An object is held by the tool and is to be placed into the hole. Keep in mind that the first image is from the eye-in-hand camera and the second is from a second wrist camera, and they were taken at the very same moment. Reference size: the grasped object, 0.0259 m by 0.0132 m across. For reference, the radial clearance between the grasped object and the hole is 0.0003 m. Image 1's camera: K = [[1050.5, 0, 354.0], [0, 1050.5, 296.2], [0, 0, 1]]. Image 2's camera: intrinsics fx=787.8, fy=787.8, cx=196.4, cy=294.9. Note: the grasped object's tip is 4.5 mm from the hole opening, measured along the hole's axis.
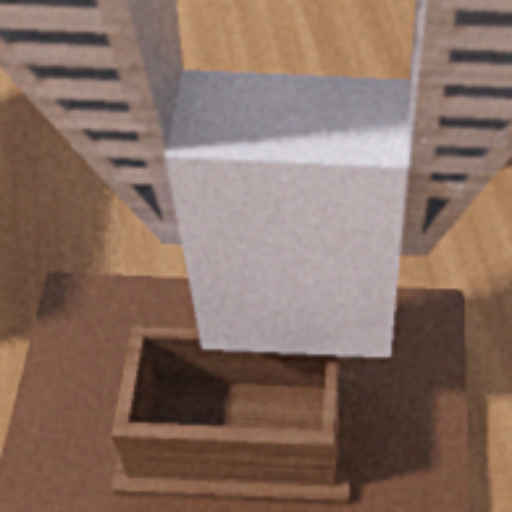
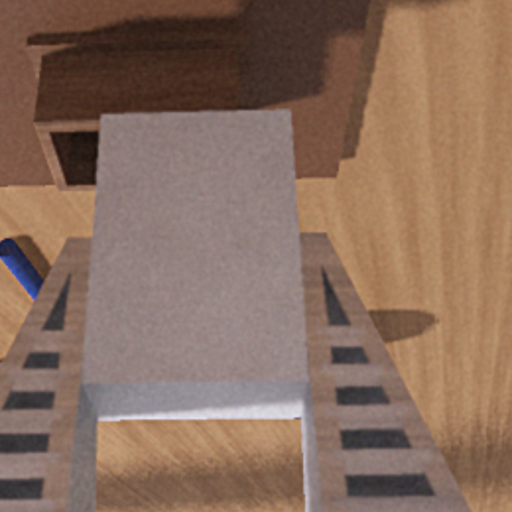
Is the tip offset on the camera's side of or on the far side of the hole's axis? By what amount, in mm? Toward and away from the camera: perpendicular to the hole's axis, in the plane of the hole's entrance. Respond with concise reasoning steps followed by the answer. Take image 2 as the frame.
Image 2: tip at (197, 142), hole at (141, 158)
Image 1: tip at (299, 313), hole at (230, 382)
Let g be the gap along the axis, d the offset away from image 2's camera, and s the offset to the right in image 2
s ≈ 8.3 mm
In image 2 it looks -2.6 mm out along the axis: 0.8 g + 0.6 d - 0.02 s = -2.6
In image 1 it looks 8.1 mm out along the axis: 0.5 g - 0.82 d - 0.28 s = 8.1
Solving: g = 4.5 mm, d = -10.0 mm
=> camera's side, 10.0 mm
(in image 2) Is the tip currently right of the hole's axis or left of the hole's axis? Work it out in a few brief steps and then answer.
Tip at (197, 142), hole at (141, 158)
Gap along the axis ≈ 4.5 mm
Pushed straight in, it lands at (197, 118)
Its miss has a component of 54.7 px right
Scale that way ≈ 6.59 px/mm
Offset = 54.7 / 6.59 = 8.3 mm
=> right
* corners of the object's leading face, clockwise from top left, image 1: (213, 271), (392, 279), (390, 357), (202, 348)
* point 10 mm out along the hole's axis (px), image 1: (224, 344)
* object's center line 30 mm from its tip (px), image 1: (293, 172)
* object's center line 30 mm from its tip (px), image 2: (197, 332)
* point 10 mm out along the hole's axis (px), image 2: (139, 211)
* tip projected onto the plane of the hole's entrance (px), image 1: (300, 330)
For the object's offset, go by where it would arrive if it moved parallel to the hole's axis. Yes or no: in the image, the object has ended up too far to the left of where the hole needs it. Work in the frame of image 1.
No
